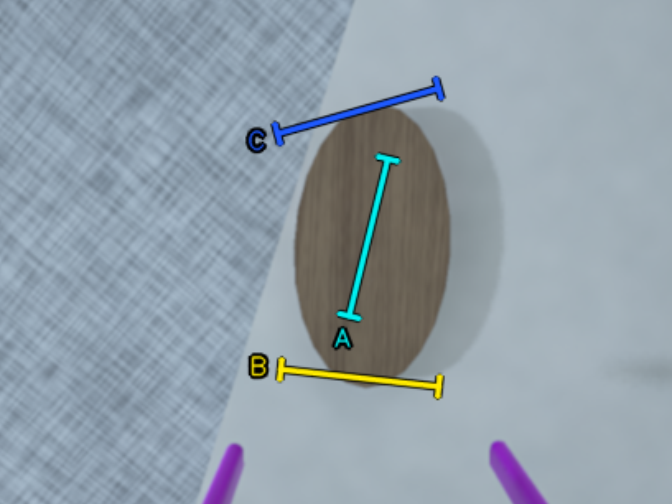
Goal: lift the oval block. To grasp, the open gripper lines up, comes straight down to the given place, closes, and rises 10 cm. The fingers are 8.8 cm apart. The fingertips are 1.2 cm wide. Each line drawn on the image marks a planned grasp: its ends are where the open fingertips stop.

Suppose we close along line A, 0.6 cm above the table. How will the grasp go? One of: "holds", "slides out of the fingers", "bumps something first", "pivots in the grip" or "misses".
bumps something first
